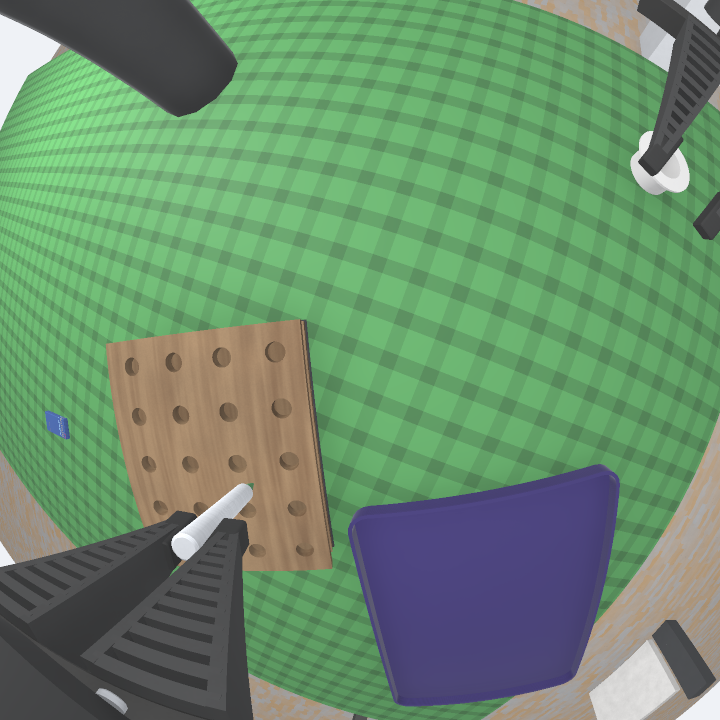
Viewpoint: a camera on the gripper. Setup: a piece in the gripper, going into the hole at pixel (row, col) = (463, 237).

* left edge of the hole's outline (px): [228, 463]
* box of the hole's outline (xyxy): [228, 454, 246, 472]
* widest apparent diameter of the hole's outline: 20 px
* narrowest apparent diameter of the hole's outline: 17 px
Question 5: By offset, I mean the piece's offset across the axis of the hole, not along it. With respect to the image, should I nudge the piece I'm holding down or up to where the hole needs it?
up
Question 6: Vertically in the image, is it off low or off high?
Low
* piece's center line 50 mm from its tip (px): [225, 509]
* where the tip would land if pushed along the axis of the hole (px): [252, 484]
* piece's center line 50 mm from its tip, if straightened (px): [226, 531]
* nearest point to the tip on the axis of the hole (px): [237, 464]
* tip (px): [252, 484]
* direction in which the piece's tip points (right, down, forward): [-0.07, 0.16, 0.98]
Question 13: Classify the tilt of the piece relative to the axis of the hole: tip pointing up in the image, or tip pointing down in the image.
down
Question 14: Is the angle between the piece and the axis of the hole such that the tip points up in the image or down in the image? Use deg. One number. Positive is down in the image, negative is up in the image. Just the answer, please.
12
